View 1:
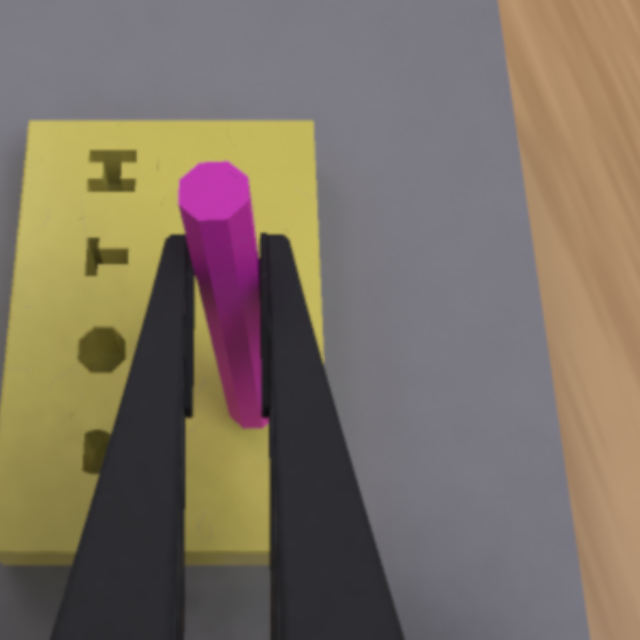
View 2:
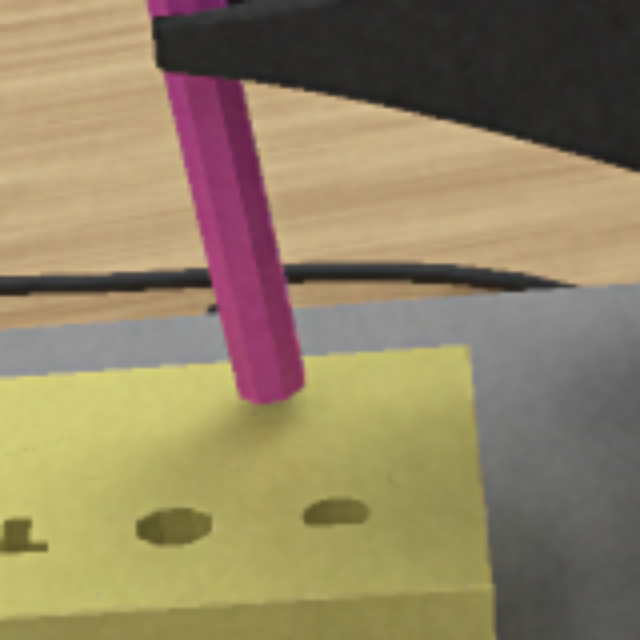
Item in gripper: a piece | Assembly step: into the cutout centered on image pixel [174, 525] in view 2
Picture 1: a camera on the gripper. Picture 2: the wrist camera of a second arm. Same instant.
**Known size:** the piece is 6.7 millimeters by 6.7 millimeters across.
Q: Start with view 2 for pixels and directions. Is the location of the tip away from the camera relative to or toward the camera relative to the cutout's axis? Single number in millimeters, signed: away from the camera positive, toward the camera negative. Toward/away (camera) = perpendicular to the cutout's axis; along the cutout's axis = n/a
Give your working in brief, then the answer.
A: View 2: tip at [272, 384], cutout at [174, 525]
View 1: tip at [253, 406], cutout at [101, 349]
Let g be the gap along the axis, d the offset away from view 2's camera, and s the offset to the right in view 2
s ≈ 10.5 mm
In view 2 it looks 12.7 mm out along the axis: 0.87 g + 0.5 d - 0.01 s = 12.7
In view 1 it looks 17.1 mm across the axis (right is positive): 0.95 d - 0.31 s = 17.1
Solving: g = 2.4 mm, d = 21.4 mm
=> +21.4

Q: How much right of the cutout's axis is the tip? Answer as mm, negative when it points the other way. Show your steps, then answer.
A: Tip at [272, 384], cutout at [174, 525]
Gap along the axis ≈ 2.5 mm
Pushed straight in, it lands at [273, 406]
Its miss has a component of 109.4 px right
Scale that way ≈ 10.47 px/mm
Offset = 109.4 / 10.47 = 10.4 mm
=> +10.4

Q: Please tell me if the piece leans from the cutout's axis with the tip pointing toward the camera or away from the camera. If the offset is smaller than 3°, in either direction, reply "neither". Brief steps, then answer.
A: If it were straight, the piece would be seen about 62° from end-on
It's seen about 58° from end-on
Its top leans 62 - 58 = 4° toward the camera, so its tip points away from the camera
=> Away

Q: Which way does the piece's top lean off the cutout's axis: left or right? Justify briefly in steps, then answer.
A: Tip at [272, 384]
30 mm back along its center line: [211, 115]
If it were straight, that would be at [248, 97]
The difference has a component of 39.0 px left
At about 10.83 px/mm, that's 39.0 / 10.83 = 3.6 mm
Its top leans asin(3.6 / 30) = 7° that way, so its tip points right
=> Left

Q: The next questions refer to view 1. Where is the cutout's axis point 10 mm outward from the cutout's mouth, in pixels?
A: [93, 326]

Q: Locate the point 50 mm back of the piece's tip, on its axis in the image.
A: [217, 215]

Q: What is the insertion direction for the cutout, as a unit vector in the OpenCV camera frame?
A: [0.00, 0.43, 0.90]

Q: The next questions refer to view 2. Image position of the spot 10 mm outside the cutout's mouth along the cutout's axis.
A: [165, 431]

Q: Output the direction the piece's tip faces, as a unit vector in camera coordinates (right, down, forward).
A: [0.24, 0.76, 0.60]

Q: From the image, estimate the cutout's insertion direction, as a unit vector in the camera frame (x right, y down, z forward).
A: [0.12, 0.83, 0.55]

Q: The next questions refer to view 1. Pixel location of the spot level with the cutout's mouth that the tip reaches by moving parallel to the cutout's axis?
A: [252, 410]

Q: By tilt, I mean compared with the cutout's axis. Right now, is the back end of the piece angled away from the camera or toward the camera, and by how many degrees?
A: Away from the camera, 7 degrees

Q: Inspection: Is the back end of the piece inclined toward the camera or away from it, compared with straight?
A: The back end is inclined 7° away from the camera.
